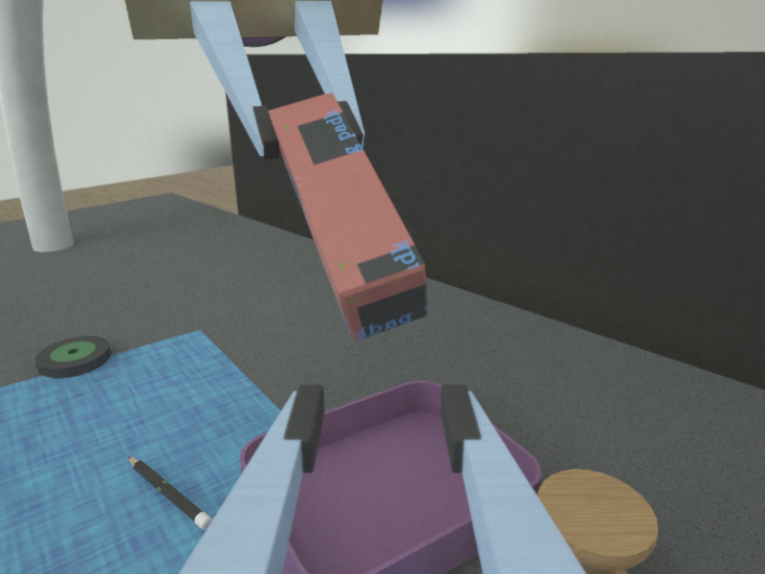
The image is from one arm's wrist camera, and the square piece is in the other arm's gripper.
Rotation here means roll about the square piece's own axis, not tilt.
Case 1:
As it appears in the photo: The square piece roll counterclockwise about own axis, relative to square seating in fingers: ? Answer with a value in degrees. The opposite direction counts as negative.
14

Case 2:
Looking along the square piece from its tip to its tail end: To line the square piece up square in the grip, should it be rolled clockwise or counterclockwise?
clockwise

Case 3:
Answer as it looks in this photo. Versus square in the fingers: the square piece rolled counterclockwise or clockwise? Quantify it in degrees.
counterclockwise, 14 degrees
